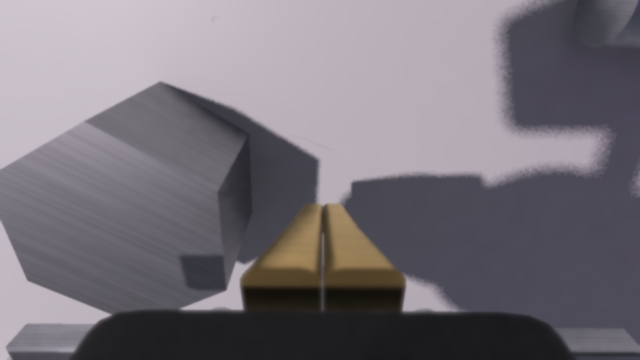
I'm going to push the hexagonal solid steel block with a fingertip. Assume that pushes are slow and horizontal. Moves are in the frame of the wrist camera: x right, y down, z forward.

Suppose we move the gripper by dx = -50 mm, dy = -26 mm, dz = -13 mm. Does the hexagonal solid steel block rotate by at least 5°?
Yes.

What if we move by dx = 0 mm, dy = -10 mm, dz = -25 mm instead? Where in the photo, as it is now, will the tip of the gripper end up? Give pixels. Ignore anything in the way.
(323, 187)

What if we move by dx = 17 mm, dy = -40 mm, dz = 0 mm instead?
(378, 91)

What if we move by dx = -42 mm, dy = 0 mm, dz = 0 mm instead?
(187, 218)
